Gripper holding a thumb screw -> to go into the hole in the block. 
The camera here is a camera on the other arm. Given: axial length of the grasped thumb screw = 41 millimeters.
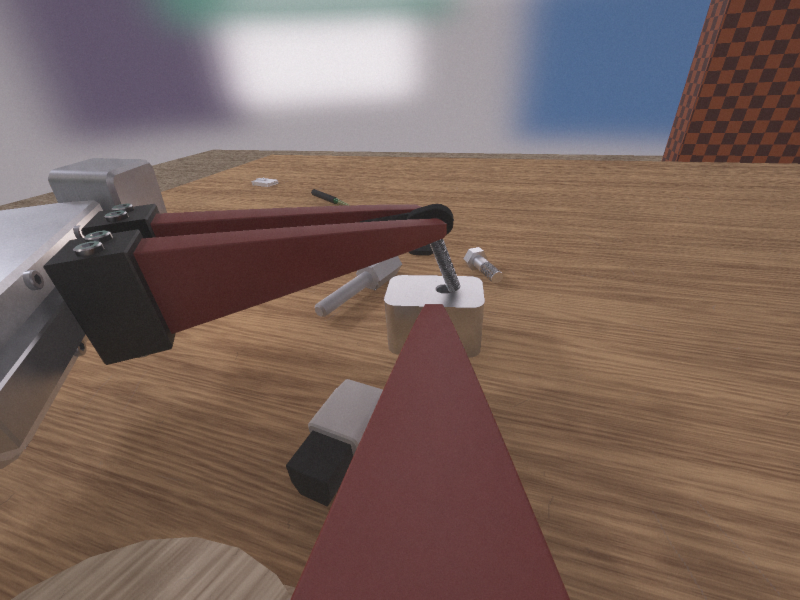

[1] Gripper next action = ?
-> Swing the thumb screw's rear end 17° to the right and 11° further from the camera, pivoting on its leading end. Shift the thumb screw 4 mm to the left and 1 mm further from the camera. Then guide it straight in.
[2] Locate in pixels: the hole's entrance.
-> (444, 288)
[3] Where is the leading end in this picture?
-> (454, 287)
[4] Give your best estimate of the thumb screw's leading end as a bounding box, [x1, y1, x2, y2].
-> [448, 283, 460, 292]
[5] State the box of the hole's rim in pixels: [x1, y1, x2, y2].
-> [436, 284, 452, 292]
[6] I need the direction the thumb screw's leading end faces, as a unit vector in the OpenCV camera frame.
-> [0.36, 0.71, 0.61]
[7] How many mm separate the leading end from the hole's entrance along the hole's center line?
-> 1 mm
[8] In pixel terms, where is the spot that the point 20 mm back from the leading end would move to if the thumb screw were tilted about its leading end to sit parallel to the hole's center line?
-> (455, 246)
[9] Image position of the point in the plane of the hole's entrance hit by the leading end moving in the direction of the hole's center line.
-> (454, 289)
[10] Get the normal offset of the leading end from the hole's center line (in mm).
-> 4
